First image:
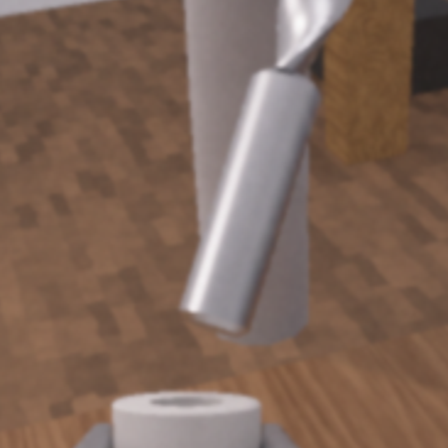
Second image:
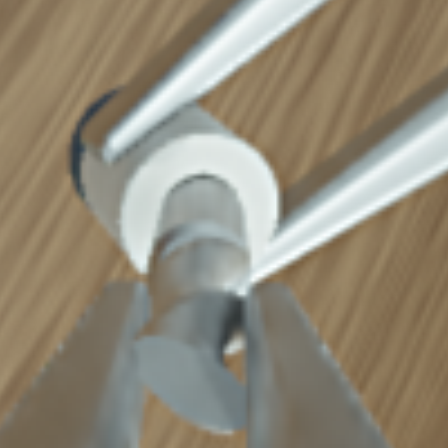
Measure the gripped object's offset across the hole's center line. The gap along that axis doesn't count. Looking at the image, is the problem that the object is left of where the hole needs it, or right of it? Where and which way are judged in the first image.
It's right of it.
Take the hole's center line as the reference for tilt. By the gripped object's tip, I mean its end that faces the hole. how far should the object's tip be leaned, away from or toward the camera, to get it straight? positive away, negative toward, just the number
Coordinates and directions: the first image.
+10°
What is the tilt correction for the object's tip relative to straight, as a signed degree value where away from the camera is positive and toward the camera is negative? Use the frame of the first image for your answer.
+10°
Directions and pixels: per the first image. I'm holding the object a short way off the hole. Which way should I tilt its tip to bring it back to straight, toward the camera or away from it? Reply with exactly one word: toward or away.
away
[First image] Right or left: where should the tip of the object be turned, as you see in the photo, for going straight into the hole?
right
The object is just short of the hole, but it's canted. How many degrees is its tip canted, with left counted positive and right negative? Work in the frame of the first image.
+17°
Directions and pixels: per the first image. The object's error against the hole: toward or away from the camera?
Away
